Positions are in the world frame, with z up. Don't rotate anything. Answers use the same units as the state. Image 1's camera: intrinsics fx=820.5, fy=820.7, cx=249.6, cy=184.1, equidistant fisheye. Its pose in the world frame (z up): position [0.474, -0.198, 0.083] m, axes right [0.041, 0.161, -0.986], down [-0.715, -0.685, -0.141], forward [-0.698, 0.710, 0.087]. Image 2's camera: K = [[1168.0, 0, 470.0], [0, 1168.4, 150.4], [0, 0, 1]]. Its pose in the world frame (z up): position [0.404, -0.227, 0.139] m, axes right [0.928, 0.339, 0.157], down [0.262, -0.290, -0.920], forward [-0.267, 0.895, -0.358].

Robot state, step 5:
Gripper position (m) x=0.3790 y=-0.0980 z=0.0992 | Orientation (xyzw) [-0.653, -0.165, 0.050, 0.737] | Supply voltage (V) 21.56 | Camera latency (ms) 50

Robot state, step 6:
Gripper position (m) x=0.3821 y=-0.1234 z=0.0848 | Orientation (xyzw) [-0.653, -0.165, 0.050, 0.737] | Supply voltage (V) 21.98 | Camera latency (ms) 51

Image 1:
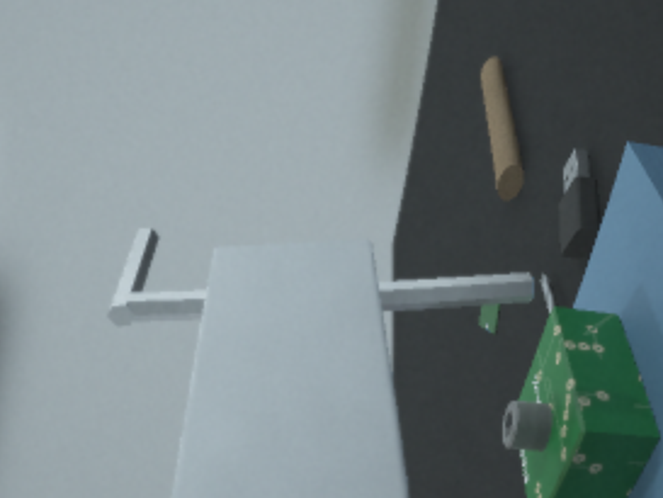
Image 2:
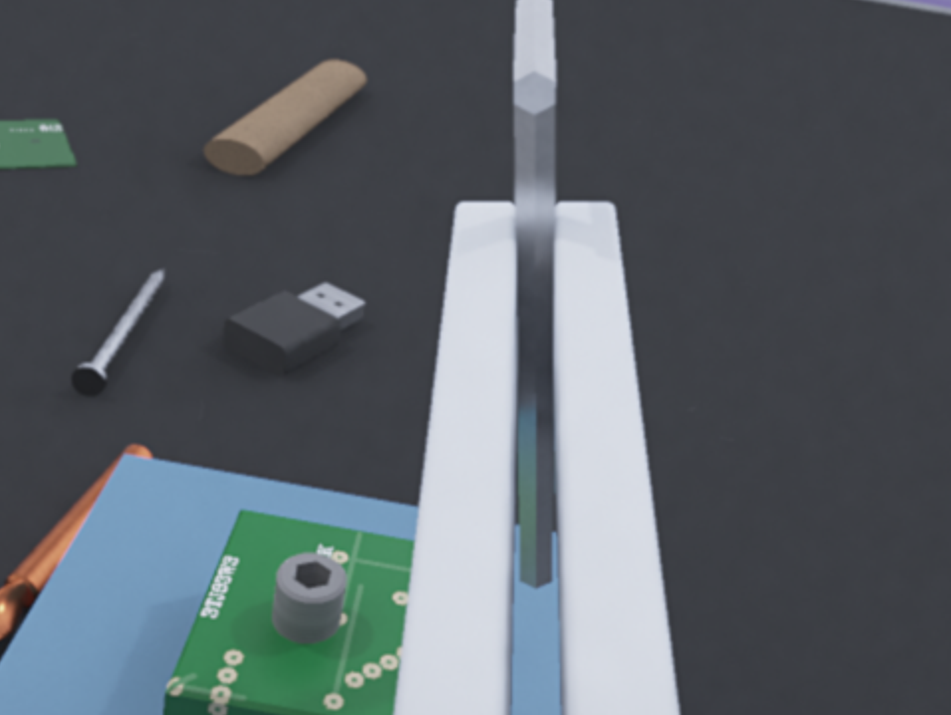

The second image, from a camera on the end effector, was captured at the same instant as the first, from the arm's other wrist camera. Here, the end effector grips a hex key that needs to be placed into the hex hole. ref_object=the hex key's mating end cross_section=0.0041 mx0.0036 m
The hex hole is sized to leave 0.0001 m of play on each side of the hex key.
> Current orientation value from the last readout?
[-0.653, -0.165, 0.050, 0.737]
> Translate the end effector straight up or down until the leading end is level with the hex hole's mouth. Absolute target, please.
x=0.3821 y=-0.1234 z=0.0820
